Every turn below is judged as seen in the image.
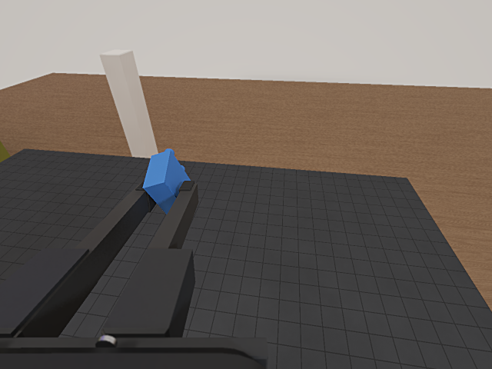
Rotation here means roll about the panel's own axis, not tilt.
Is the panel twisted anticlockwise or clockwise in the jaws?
anticlockwise

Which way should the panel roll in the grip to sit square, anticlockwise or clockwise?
clockwise
